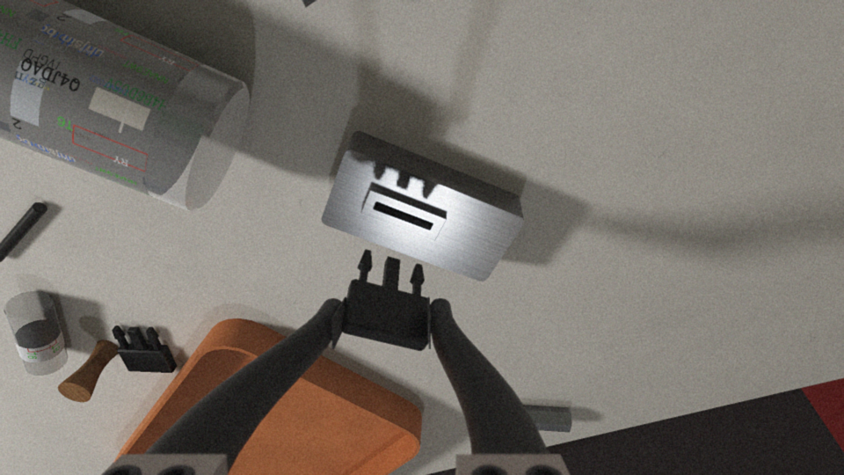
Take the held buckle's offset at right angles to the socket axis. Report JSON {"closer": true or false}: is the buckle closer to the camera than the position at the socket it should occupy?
{"closer": false}
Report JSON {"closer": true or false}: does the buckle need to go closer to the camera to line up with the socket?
{"closer": true}
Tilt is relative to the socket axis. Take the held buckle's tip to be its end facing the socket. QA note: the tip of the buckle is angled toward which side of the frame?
Left
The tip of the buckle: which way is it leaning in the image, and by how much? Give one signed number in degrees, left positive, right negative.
3°
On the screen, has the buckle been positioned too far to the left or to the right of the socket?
It has been positioned too far to the left.
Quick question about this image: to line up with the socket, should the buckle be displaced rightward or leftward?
It should be displaced rightward.
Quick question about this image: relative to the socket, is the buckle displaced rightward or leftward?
It's displaced leftward.
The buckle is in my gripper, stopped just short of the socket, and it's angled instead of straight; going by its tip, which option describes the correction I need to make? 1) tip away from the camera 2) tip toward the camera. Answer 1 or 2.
1
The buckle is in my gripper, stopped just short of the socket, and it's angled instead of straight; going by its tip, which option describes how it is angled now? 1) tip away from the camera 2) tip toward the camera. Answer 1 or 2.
2
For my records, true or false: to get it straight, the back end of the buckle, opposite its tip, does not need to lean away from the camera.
True
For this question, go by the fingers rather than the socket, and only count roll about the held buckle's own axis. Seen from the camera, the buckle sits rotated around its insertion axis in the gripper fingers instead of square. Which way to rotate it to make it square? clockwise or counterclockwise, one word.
counterclockwise
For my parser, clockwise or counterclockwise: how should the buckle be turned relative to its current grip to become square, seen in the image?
counterclockwise
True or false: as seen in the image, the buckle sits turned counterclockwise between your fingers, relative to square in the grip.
False
